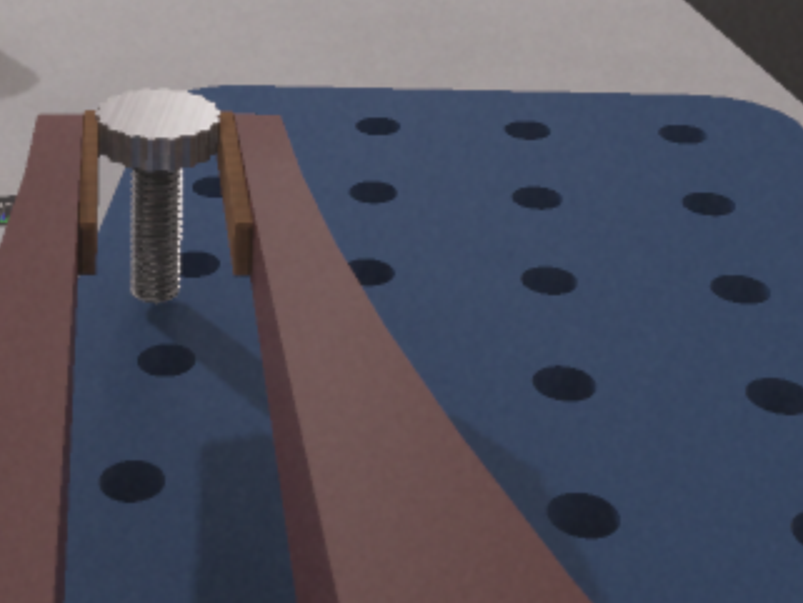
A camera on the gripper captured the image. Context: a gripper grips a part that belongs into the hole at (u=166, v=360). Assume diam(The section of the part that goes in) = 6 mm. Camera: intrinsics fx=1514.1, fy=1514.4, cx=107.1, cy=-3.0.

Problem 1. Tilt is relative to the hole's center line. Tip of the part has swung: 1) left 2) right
1
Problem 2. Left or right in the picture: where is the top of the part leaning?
Right
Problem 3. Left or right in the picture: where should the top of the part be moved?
Left
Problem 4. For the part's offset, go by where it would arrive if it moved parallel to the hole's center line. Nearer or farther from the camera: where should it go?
nearer
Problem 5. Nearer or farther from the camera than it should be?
farther
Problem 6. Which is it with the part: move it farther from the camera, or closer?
Move it closer to the camera, 12.4 mm.
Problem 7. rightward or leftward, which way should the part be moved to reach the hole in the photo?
rightward
